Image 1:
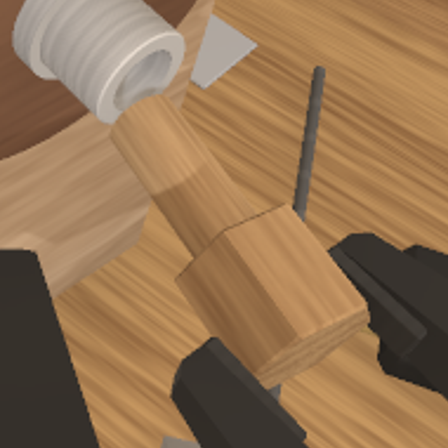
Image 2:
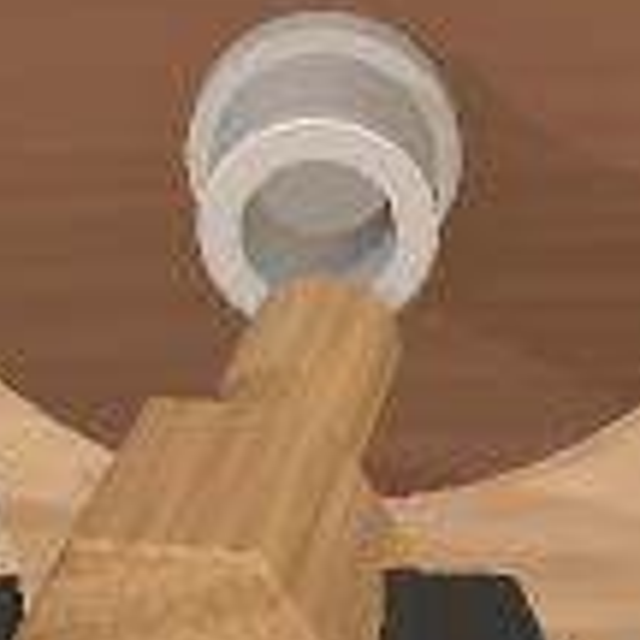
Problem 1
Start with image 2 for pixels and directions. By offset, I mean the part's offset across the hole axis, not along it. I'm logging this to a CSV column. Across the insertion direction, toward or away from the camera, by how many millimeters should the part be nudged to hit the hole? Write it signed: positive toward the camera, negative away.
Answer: 8.5
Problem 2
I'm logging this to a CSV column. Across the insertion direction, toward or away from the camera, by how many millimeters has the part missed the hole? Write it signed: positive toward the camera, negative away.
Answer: -8.5
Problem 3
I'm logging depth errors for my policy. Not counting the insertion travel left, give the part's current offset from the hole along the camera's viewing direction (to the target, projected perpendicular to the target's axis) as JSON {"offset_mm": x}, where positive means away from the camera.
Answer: {"offset_mm": 8.5}
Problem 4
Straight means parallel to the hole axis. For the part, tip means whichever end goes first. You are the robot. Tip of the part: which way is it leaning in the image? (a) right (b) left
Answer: a
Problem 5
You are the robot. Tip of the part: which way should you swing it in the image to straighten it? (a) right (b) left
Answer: b
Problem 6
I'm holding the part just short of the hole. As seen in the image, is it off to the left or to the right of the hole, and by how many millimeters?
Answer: To the right, 1.1 mm
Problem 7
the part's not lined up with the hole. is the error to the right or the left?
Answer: to the right
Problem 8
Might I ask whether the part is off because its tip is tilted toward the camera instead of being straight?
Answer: Yes
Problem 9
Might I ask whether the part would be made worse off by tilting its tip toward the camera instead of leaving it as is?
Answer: Yes
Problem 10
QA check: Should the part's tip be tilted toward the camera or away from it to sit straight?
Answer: The tip should be tilted 2° away from the camera.
